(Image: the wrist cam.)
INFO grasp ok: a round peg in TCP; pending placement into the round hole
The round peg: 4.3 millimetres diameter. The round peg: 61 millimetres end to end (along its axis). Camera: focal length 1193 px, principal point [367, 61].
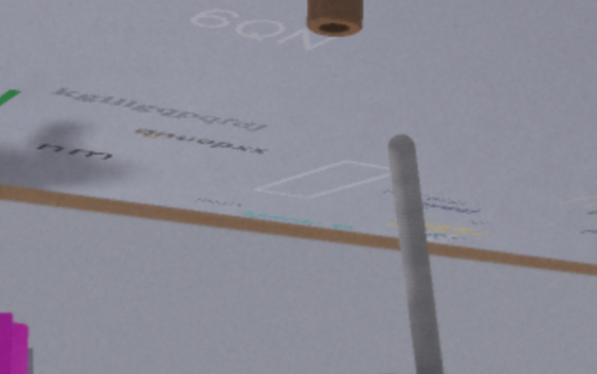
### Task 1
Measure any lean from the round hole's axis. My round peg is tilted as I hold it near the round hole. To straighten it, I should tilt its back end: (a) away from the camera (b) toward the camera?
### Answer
b

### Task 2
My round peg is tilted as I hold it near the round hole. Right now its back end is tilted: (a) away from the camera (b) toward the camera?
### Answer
a

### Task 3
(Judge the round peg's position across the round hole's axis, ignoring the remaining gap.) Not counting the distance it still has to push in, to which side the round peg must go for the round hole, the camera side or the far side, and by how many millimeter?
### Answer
To the camera side, 1.4 mm.

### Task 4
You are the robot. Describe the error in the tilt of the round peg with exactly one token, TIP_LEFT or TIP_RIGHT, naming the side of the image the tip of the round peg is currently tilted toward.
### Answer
TIP_LEFT

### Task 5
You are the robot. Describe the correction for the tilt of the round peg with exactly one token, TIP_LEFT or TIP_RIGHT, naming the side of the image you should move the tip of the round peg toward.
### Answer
TIP_RIGHT

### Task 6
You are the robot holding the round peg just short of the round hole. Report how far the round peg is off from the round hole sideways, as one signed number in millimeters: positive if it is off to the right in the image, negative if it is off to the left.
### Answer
+10.5 mm

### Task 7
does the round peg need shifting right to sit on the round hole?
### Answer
no

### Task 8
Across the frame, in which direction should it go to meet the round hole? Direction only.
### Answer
left
